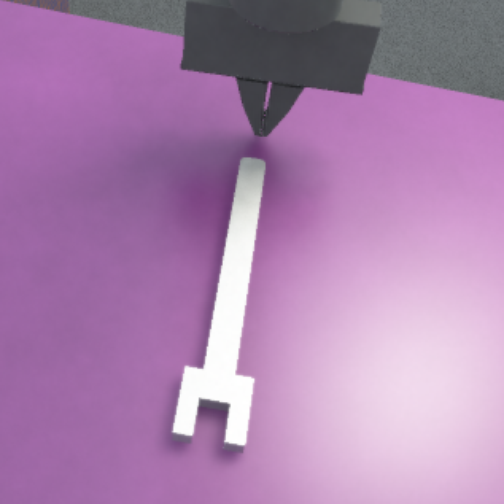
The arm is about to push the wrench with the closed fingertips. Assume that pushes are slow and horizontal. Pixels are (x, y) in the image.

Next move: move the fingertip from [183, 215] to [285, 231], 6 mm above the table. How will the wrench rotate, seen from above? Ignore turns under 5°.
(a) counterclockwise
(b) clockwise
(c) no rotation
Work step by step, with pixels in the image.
In the image, it goes mostly right.
The center of mass is at [231, 297].
The push's line passes above the center of mass.
Pushing right, above the center of mass, turns it clockwise.
Answer: b
